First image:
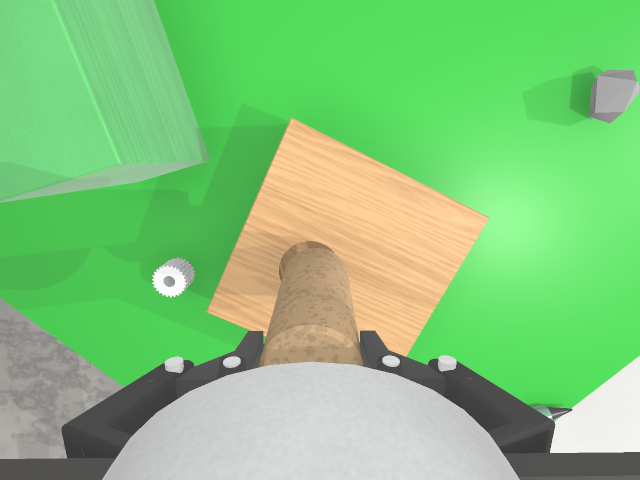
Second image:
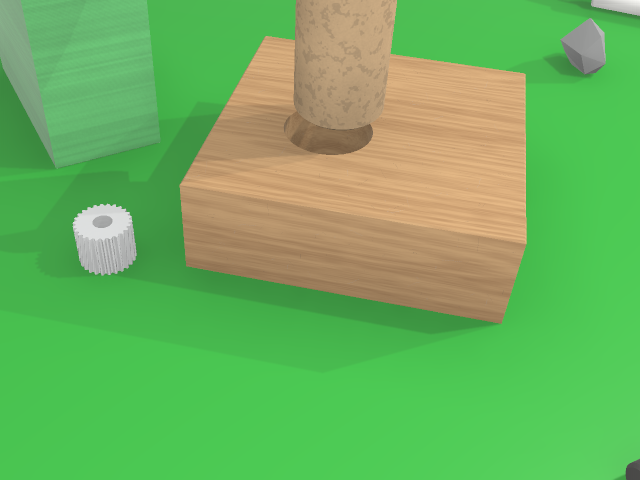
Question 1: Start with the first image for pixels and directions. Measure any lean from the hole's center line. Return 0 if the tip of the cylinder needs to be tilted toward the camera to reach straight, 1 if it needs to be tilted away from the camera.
1
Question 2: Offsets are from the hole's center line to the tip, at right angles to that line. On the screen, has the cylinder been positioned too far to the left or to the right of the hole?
It has been positioned too far to the right.
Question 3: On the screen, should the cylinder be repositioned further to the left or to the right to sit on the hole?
It should be repositioned further to the left.
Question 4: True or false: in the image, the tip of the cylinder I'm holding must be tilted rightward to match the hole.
False
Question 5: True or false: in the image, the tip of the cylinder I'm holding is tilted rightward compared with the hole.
True
